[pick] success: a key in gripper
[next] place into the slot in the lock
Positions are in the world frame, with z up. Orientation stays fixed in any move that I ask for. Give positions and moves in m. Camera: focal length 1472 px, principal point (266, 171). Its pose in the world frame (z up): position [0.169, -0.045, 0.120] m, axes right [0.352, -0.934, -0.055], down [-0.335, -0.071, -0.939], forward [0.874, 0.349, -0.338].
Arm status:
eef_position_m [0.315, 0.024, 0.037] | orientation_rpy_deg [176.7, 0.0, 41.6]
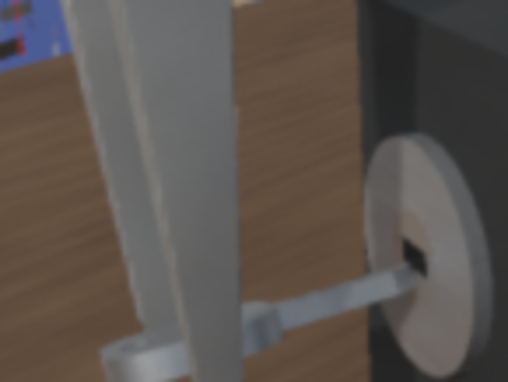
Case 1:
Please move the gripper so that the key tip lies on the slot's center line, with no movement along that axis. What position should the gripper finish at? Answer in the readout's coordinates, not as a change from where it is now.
[0.315, 0.024, 0.040]

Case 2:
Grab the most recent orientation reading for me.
[176.7, 0.0, 41.6]
